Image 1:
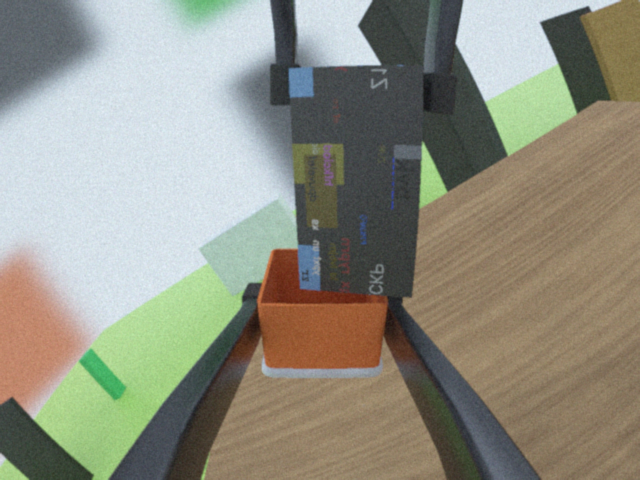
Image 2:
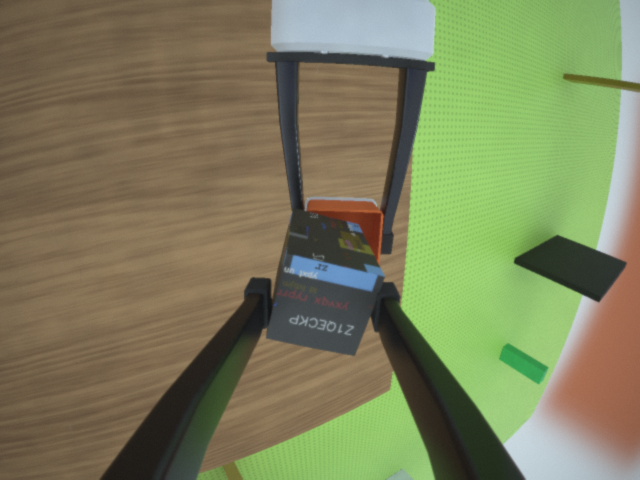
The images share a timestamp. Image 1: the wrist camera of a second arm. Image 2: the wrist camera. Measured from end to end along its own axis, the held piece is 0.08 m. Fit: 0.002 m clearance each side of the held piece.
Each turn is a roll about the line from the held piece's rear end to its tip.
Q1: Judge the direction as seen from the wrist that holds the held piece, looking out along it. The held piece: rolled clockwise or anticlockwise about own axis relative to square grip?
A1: clockwise

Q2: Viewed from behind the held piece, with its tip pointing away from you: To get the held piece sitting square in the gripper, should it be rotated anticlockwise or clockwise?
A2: anticlockwise

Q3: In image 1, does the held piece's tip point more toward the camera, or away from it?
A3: away

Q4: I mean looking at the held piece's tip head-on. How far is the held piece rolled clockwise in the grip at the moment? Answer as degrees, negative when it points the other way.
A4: -13
